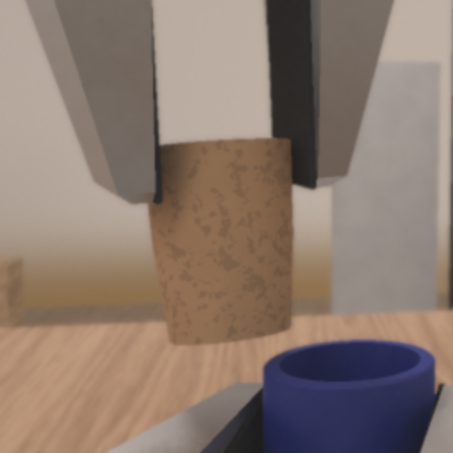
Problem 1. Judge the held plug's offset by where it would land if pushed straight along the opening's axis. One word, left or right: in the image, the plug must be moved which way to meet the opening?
right
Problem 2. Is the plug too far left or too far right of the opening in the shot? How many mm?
Left, 18.2 mm
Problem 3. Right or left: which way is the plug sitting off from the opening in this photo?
left
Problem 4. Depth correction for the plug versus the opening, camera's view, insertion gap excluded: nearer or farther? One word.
nearer
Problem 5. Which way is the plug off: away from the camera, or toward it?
away
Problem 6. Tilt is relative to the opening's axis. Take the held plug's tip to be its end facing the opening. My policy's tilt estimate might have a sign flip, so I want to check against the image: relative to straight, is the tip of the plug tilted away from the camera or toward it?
The tip is tilted toward the camera.
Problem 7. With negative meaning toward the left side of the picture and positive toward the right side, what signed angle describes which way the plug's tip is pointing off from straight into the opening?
+4°
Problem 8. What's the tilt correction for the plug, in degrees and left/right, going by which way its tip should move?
4° left
